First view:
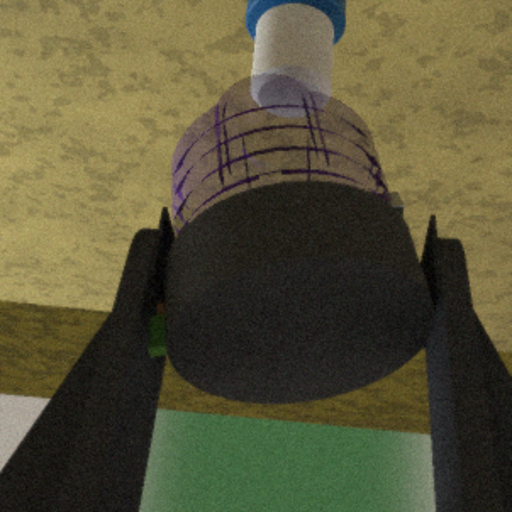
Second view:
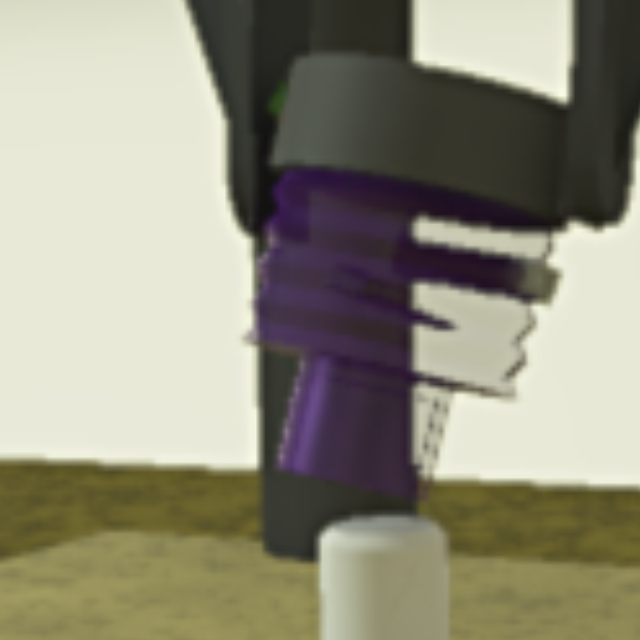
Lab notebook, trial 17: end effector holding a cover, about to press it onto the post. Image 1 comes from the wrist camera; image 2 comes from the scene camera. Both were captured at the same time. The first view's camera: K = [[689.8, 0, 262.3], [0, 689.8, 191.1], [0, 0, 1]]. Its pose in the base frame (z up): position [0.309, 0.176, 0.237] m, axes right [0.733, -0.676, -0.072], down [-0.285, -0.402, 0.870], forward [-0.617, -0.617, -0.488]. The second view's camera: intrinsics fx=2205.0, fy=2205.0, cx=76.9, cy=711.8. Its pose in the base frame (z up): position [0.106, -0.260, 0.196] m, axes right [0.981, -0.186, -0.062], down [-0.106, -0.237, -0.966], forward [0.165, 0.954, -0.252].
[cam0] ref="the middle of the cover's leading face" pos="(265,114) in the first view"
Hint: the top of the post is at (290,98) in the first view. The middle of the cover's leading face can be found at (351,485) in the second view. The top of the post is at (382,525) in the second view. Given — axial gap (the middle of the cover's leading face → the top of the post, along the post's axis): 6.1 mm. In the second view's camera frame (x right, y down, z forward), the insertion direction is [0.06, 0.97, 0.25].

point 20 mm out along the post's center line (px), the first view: (286,167)
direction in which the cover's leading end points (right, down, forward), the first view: [-0.10, -0.72, 0.68]
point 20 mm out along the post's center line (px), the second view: (379,401)
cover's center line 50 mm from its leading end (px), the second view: (424,176)
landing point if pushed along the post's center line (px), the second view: (352,523)
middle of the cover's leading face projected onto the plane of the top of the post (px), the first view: (266,94)
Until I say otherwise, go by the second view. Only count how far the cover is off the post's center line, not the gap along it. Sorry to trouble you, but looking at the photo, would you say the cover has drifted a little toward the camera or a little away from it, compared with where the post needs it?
away
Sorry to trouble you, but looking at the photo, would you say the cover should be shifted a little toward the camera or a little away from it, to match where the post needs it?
toward
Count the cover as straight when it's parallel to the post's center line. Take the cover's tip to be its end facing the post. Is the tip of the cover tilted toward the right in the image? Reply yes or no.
no
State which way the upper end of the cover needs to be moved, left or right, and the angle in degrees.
Left, 15 degrees
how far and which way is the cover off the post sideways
4.8 mm left
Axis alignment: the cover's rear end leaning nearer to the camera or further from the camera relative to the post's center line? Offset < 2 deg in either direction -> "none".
further
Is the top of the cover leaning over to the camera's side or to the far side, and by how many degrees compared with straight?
To the far side, 9 degrees.
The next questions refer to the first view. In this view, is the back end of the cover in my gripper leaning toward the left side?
No
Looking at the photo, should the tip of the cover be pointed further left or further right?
It should be pointed further right.
